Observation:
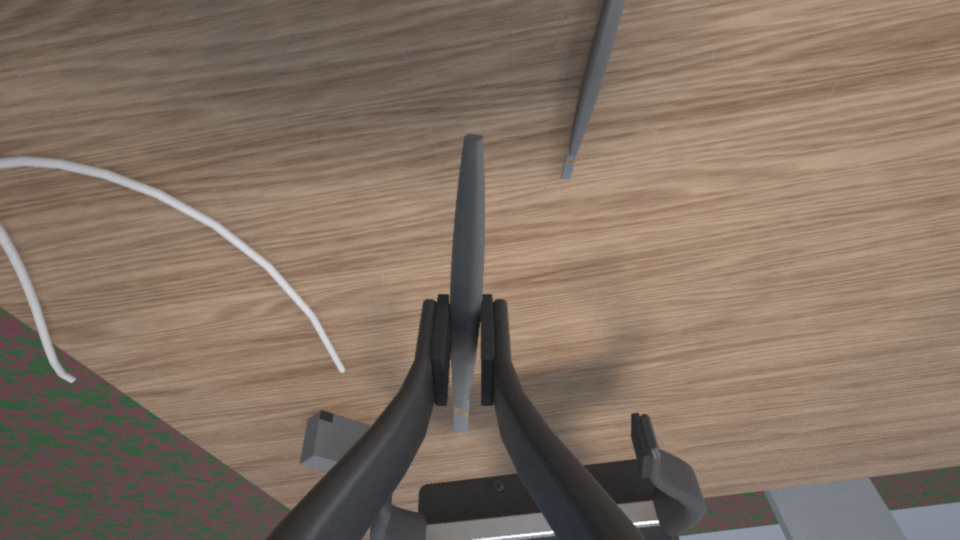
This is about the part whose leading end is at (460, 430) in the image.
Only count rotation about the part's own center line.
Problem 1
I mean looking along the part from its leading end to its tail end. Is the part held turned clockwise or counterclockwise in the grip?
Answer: counterclockwise

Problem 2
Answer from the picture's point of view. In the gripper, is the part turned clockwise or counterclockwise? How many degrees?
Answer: clockwise, 18.1 degrees

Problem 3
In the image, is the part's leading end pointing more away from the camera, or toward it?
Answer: away

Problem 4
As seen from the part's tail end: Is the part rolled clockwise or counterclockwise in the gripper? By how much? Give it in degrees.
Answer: clockwise, 18.1 degrees

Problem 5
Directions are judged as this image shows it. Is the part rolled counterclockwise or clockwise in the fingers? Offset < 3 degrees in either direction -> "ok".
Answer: clockwise
